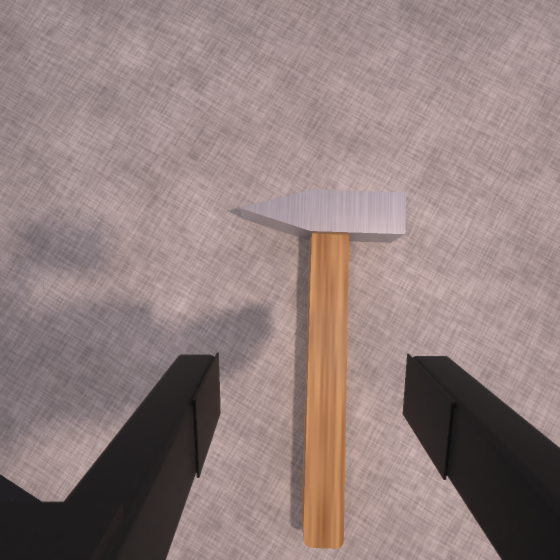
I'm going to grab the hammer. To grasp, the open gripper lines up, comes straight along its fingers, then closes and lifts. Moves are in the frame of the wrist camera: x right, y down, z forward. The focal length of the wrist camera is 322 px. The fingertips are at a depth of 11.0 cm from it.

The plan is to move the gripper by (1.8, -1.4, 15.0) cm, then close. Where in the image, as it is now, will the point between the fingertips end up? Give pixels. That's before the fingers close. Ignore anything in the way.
(315, 306)

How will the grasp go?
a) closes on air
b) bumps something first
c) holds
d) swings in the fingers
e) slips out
d

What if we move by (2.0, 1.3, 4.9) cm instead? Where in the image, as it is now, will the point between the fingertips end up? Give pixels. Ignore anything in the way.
(341, 377)

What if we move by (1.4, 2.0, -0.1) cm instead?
(353, 443)
